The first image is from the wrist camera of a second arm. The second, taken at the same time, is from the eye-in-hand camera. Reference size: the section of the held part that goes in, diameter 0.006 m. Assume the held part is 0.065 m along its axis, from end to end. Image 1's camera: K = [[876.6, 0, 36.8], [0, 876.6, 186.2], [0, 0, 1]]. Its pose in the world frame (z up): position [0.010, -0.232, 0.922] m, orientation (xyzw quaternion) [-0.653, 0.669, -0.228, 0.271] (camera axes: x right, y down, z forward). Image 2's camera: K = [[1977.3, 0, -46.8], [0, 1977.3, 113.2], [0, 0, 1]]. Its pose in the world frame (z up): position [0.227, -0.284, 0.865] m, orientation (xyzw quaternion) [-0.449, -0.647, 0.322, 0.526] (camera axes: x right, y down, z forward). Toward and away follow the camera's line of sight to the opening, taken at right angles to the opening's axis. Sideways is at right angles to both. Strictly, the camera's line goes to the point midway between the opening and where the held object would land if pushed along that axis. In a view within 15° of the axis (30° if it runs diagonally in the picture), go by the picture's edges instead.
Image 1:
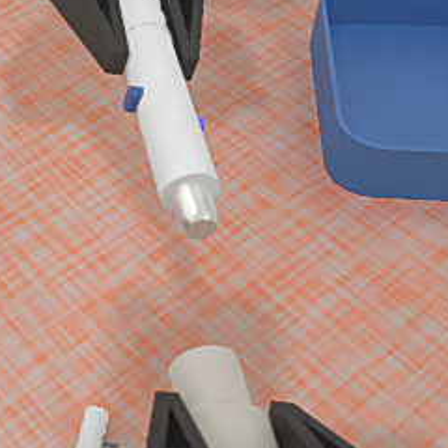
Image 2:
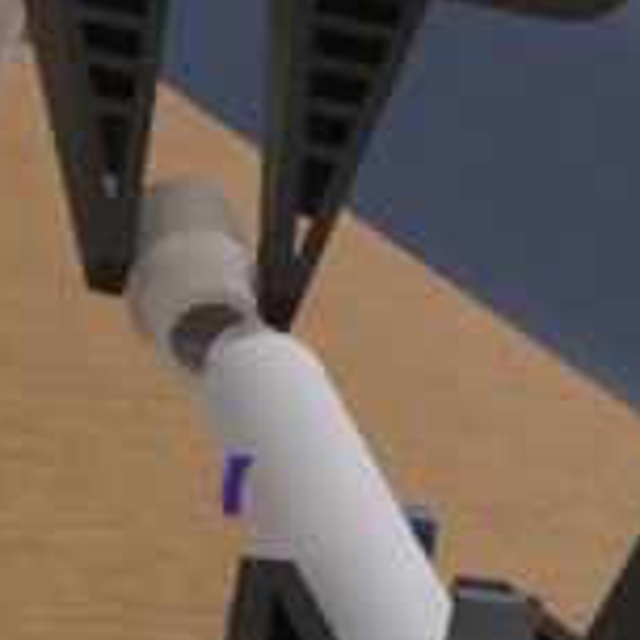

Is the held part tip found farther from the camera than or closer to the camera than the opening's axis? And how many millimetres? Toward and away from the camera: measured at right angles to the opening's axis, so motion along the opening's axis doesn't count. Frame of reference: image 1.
6 mm closer
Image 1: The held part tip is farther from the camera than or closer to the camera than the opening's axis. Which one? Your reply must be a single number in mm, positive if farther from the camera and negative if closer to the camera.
-6
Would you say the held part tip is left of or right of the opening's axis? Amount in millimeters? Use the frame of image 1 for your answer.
5 mm right
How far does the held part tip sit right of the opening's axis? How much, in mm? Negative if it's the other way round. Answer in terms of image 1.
5
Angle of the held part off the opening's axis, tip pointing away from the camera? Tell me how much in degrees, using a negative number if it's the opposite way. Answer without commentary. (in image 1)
1.8
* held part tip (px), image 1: [201, 229]
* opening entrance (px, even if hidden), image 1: [203, 365]
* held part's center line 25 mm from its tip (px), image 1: [165, 112]
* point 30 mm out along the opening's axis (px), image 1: [160, 203]
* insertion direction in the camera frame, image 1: [0.09, 0.71, -0.69]
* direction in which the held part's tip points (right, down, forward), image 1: [0.11, 0.73, -0.67]
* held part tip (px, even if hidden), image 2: [244, 352]
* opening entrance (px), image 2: [210, 339]
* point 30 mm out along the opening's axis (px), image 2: [274, 521]
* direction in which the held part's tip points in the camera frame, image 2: [-0.05, -0.29, 0.95]
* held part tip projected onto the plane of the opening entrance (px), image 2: [207, 258]
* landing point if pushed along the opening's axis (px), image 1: [232, 334]
